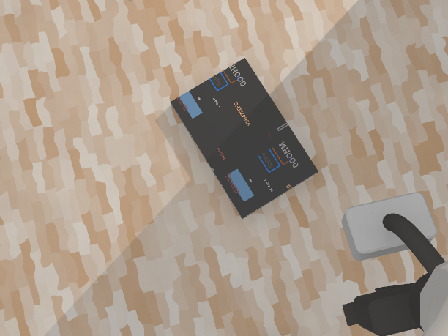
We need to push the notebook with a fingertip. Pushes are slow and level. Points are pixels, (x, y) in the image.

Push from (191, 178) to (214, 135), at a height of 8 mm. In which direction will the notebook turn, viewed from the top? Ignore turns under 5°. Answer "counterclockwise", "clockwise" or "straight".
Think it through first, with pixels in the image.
In the image, it goes mostly up.
The center of mass is at (243, 137).
The push's line passes left of the center of mass.
Pushing up, left of the center of mass, turns it clockwise.
Answer: clockwise
